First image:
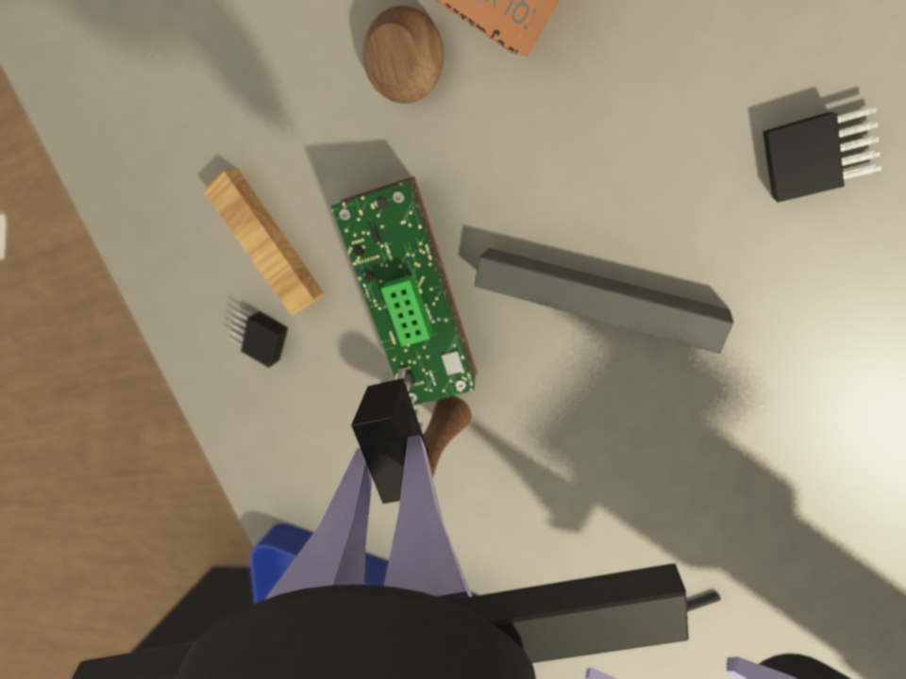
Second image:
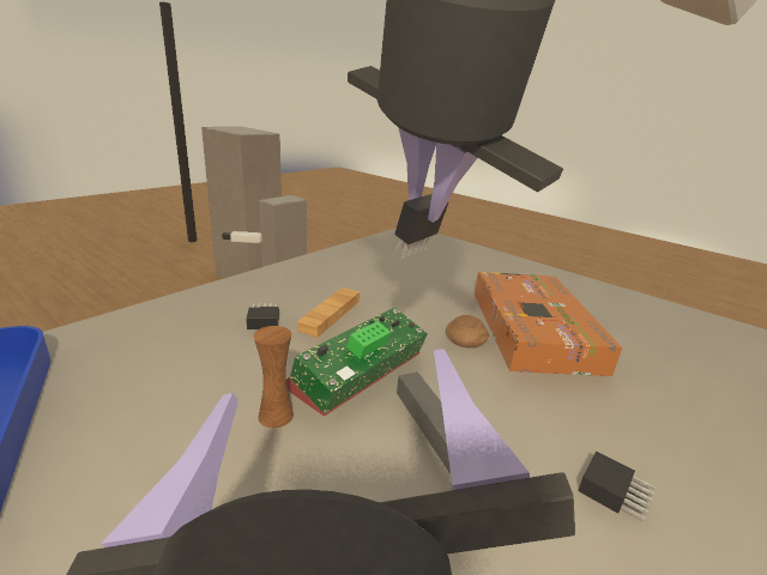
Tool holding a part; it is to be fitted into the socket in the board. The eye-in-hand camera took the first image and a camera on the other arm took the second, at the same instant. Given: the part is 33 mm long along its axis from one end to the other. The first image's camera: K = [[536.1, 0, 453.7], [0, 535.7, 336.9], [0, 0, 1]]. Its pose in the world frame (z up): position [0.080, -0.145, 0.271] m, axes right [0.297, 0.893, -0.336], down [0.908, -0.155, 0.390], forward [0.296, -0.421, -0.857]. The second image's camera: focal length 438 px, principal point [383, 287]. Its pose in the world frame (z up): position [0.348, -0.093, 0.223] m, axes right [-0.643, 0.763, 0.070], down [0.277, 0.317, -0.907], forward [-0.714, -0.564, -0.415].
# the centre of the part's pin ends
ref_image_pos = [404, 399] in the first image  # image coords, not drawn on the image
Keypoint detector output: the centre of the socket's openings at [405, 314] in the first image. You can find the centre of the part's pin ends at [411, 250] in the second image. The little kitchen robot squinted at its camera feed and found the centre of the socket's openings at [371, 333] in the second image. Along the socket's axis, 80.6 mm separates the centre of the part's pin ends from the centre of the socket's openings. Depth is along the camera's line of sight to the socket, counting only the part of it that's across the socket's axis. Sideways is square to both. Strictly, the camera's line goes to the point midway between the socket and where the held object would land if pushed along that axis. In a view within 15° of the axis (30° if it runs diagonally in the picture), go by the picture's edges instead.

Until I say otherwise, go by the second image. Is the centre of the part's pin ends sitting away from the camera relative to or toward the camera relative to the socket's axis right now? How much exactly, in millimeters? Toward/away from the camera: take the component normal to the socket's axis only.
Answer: 11.7 mm toward

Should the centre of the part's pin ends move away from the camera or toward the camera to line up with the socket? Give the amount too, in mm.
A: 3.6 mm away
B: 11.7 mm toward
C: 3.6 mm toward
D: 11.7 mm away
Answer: D

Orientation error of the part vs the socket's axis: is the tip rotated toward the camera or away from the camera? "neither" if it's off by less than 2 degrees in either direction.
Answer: Away

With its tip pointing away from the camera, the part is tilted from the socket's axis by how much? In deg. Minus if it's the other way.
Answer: 3.5

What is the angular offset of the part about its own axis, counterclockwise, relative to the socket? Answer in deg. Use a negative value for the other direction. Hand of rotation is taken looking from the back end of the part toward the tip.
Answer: -2.4

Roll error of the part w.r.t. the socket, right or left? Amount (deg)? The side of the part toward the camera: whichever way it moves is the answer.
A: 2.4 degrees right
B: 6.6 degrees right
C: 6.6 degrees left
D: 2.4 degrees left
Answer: D

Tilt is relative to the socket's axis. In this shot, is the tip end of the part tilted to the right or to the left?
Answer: It's tilted to the right.

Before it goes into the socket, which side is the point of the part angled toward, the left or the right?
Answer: It's angled toward the right.

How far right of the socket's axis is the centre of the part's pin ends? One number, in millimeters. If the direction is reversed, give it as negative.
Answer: 5.2

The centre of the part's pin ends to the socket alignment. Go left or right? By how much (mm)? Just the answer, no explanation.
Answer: 5.2 mm left
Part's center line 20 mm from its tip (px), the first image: [394, 434]
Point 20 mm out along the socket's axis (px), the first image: [398, 327]
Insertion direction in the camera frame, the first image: [0.07, -0.33, 0.94]
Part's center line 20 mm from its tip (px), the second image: [420, 222]
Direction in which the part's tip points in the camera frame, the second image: [-0.23, 0.76, 0.61]
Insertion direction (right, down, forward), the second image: [-0.28, 0.78, 0.56]
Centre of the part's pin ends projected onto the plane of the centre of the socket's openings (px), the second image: [374, 346]
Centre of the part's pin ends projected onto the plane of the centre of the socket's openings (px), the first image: [431, 323]
